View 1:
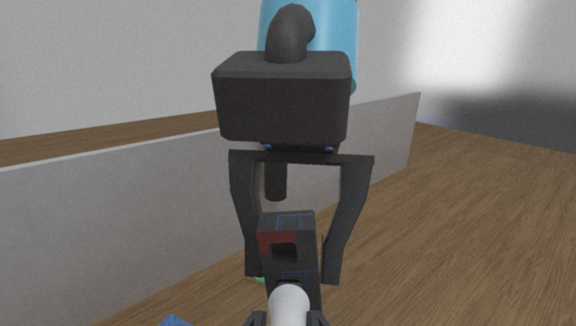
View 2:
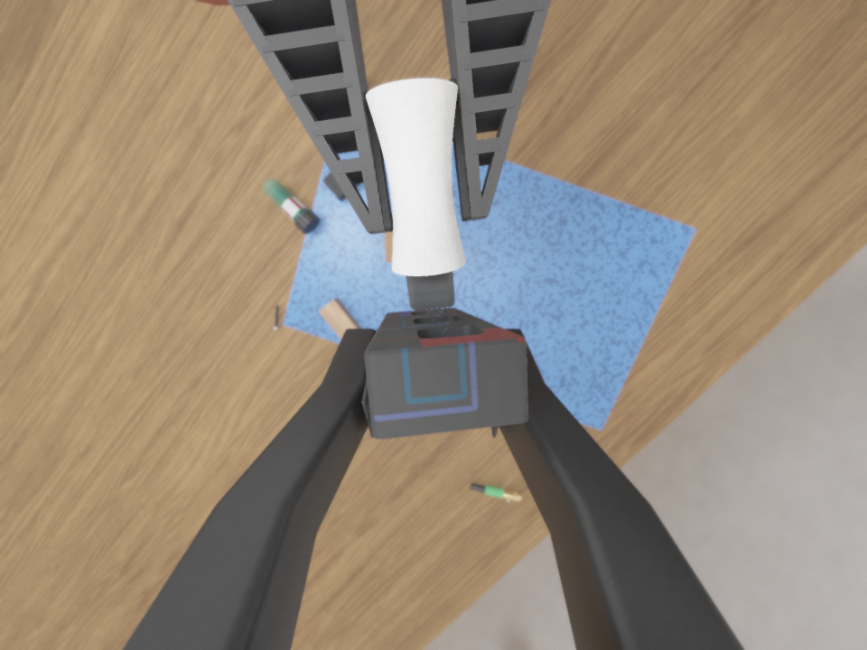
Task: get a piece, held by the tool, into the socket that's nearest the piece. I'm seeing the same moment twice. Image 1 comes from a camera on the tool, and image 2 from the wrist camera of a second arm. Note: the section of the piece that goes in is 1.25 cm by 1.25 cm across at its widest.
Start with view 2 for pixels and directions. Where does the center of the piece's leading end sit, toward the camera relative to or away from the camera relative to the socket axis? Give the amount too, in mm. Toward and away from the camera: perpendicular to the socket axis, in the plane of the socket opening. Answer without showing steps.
3.5 mm toward

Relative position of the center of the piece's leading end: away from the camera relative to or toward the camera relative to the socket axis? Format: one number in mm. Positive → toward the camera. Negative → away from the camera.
3.5

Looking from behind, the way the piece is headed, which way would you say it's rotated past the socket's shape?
Clockwise.

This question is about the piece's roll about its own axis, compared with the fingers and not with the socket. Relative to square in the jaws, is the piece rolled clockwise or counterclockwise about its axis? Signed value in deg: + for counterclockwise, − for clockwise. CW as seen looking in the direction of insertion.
-1

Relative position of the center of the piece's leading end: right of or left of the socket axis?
left

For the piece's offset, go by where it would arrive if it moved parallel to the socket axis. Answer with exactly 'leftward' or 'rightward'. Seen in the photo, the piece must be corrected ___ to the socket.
rightward

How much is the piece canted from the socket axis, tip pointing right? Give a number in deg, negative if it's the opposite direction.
1

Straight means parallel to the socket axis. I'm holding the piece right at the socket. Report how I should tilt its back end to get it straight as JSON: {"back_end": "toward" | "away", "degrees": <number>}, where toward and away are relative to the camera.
{"back_end": "away", "degrees": 18}

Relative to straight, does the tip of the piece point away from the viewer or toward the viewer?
away
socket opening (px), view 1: (288, 288)
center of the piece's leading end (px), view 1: (289, 293)
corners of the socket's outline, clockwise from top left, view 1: (273, 279), (300, 278), (302, 297), (276, 298)
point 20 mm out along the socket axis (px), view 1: (285, 322)
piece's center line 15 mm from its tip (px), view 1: (288, 310)
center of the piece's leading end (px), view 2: (432, 300)
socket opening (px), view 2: (437, 319)
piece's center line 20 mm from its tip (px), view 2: (425, 229)
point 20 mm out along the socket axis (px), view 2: (432, 251)
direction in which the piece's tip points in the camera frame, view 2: [0.09, 0.90, 0.43]
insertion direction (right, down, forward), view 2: [0.07, 0.99, 0.13]
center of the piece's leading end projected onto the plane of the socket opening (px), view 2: (433, 321)
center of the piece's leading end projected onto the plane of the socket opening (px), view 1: (289, 284)

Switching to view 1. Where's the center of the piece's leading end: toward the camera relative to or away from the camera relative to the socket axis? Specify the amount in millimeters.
3.6 mm toward

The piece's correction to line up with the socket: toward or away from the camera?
Away

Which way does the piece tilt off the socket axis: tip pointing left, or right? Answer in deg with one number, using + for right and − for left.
-1
